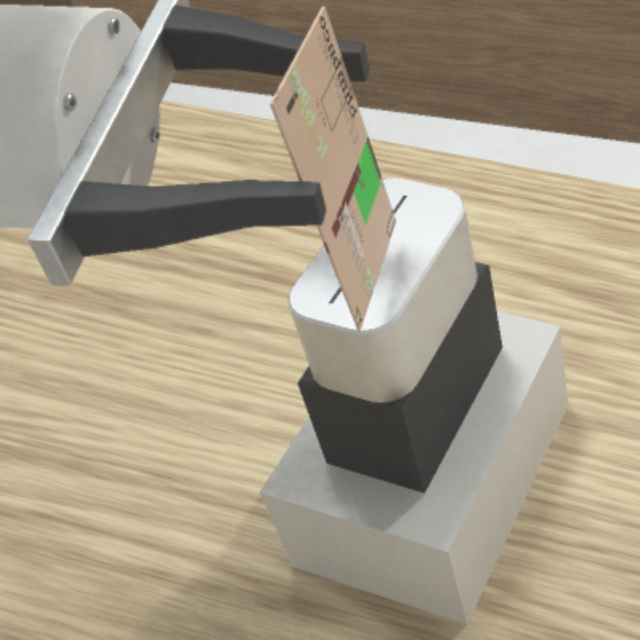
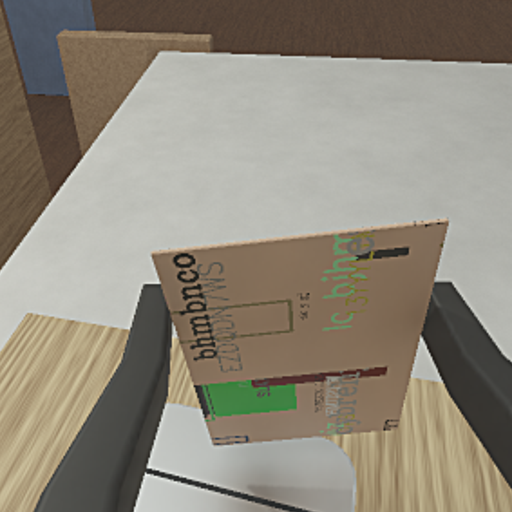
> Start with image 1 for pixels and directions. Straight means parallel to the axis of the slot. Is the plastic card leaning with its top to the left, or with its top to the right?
Top to the left
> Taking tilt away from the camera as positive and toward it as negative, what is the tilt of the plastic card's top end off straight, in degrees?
+7.8°
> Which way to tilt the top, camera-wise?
Toward the camera.
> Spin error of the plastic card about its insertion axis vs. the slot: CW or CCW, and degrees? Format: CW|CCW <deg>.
CCW 16.9
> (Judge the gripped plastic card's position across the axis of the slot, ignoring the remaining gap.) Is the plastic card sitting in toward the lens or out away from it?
in
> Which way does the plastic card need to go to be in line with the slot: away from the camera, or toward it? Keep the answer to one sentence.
It needs to go away from the camera.
